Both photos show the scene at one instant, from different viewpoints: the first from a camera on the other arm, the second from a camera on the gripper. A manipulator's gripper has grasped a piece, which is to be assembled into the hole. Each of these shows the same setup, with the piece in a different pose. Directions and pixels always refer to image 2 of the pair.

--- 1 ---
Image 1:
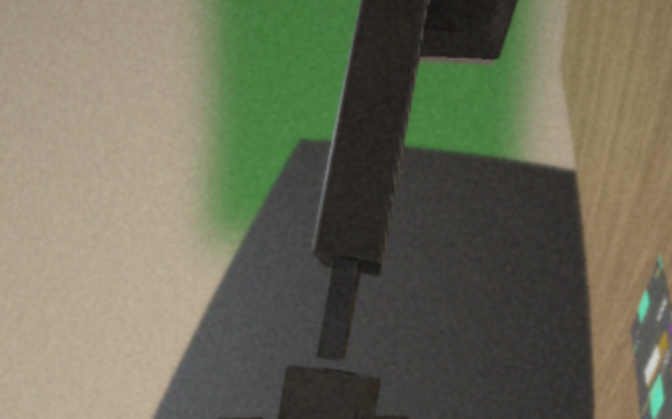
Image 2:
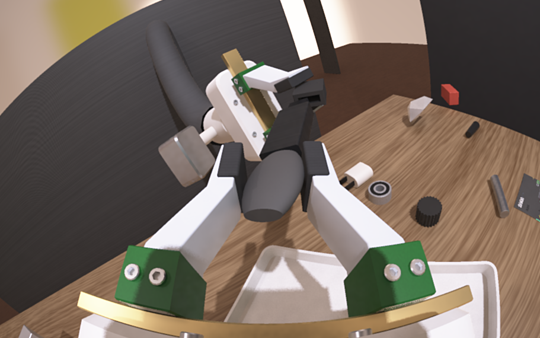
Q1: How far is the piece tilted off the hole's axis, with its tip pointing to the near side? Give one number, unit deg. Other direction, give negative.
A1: 2

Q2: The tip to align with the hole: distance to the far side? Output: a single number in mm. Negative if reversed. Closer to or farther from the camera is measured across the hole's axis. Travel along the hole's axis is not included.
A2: -2.7

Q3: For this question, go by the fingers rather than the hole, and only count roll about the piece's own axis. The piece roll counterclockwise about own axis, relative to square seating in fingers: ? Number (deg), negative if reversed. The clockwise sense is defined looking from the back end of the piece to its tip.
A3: 26
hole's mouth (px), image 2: (309, 99)
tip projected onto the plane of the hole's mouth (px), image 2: (299, 101)

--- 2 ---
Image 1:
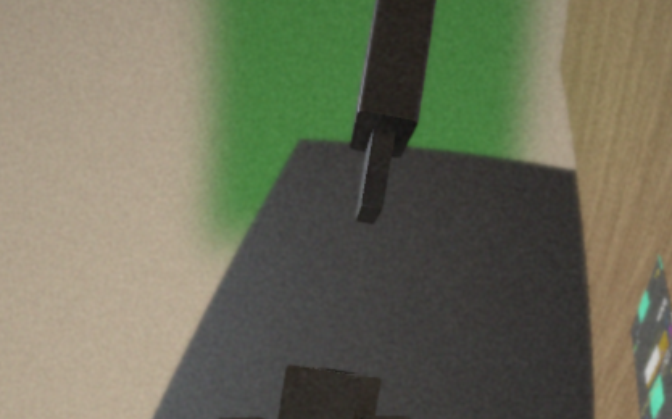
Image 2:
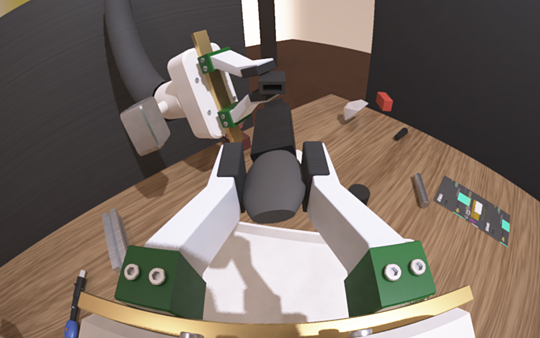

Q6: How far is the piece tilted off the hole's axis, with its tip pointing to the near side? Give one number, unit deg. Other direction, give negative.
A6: 0

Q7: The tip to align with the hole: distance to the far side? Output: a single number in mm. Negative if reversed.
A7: -0.1

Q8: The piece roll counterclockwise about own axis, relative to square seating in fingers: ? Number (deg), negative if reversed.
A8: 16
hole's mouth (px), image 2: (272, 87)
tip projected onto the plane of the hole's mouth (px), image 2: (274, 87)

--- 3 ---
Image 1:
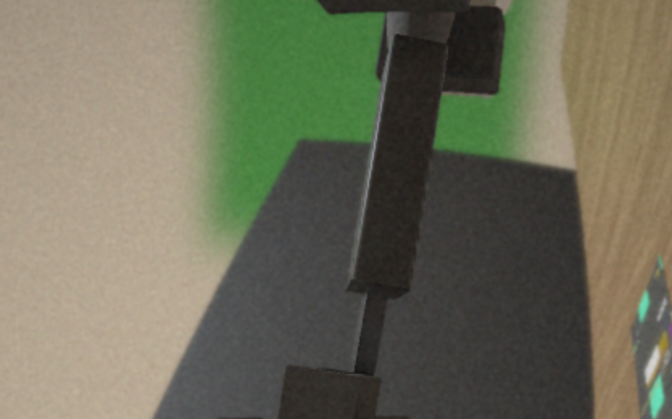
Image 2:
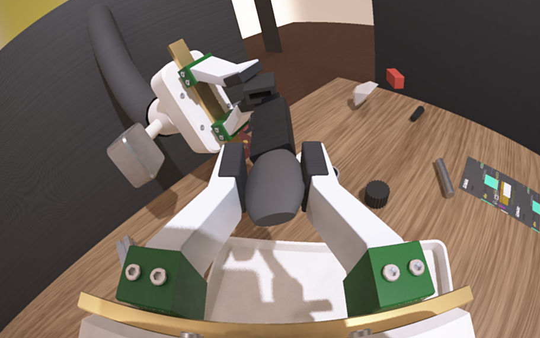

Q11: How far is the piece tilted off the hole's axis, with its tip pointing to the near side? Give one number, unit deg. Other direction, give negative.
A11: 0

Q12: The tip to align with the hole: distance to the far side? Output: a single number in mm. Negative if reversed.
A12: -0.8

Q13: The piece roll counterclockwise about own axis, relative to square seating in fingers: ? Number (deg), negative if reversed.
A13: 24
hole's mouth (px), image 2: (260, 95)
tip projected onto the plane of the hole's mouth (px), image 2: (271, 97)

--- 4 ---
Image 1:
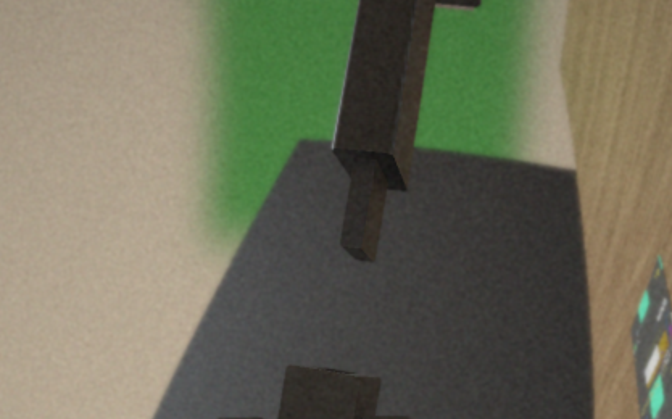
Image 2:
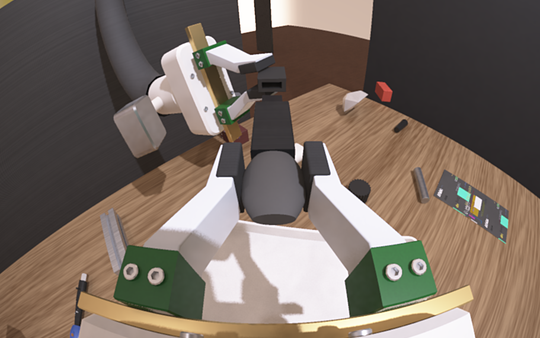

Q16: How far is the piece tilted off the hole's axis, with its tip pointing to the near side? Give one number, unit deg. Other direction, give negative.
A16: 0

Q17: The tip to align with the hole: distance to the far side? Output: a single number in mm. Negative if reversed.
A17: 0.0

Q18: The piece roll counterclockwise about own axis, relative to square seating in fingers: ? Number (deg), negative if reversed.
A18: 0
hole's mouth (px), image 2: (271, 85)
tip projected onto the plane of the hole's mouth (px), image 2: (271, 85)

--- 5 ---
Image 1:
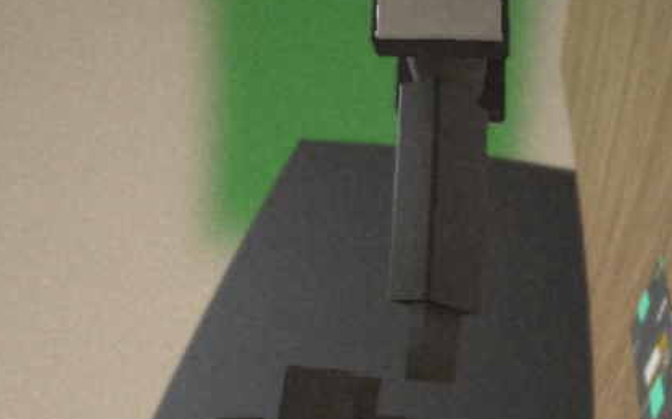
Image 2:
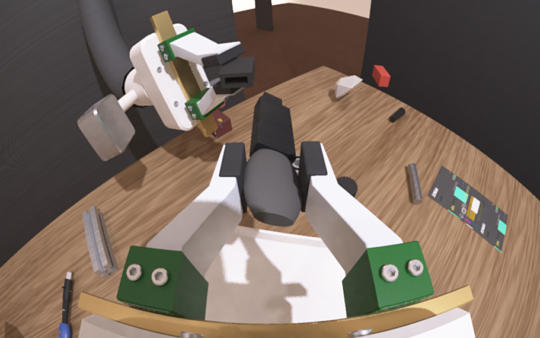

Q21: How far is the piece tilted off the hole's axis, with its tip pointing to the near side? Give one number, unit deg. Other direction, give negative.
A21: -6

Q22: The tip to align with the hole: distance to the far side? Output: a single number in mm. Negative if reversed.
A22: -9.2

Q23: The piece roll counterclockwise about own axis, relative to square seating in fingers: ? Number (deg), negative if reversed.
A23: -28
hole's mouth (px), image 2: (236, 80)
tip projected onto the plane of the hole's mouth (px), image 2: (272, 96)

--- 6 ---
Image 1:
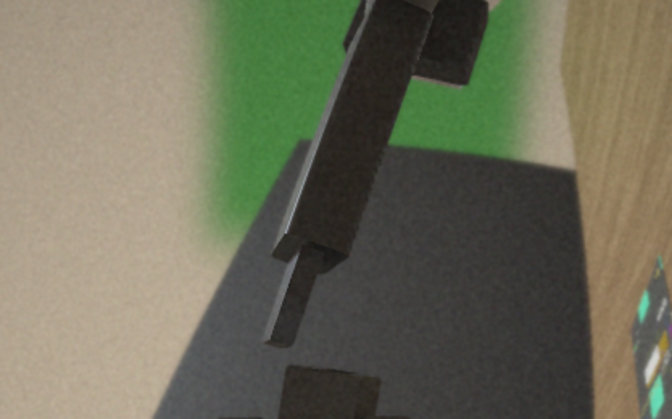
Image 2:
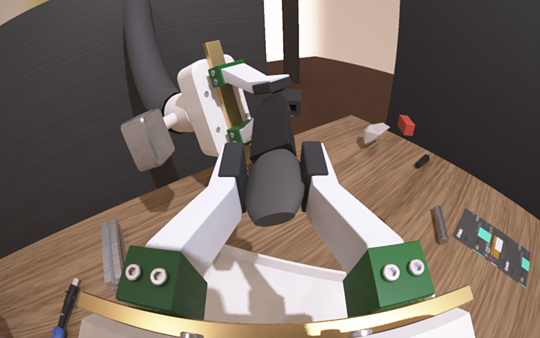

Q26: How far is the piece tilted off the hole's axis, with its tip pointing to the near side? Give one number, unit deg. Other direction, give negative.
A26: 6

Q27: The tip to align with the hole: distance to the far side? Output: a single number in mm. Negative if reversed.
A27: 6.0

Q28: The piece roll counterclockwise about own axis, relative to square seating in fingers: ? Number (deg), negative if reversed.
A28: 25
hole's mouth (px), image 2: (285, 107)
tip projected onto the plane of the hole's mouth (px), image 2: (272, 96)
